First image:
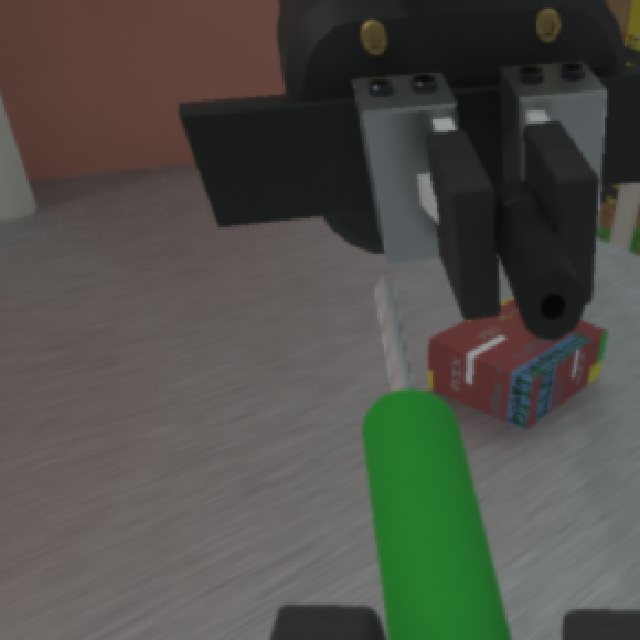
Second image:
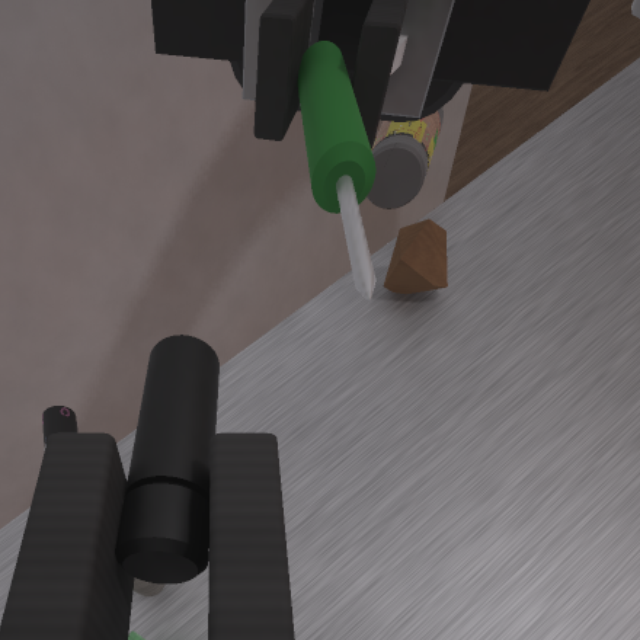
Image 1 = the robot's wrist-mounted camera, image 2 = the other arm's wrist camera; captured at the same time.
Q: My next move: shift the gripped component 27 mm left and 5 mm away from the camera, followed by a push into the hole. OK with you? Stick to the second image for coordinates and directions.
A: Yes. It's already straight, so go ahead.
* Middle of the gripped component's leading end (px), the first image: (382, 278)
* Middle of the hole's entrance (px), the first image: (552, 306)
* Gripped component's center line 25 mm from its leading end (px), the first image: (401, 380)
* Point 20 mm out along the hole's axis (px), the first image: (583, 378)
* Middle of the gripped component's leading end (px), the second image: (369, 300)
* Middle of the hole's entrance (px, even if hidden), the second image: (184, 365)
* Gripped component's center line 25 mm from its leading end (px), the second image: (349, 209)
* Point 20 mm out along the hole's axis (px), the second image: (193, 287)
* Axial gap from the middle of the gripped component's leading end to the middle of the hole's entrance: 4 mm
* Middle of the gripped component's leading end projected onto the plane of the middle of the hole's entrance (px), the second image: (373, 318)
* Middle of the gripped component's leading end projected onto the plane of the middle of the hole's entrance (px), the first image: (379, 264)
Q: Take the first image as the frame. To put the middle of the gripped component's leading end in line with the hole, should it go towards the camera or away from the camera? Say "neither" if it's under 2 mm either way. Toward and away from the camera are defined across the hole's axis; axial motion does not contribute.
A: Away
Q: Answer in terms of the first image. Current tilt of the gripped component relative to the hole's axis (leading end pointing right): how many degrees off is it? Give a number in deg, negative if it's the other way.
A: 0
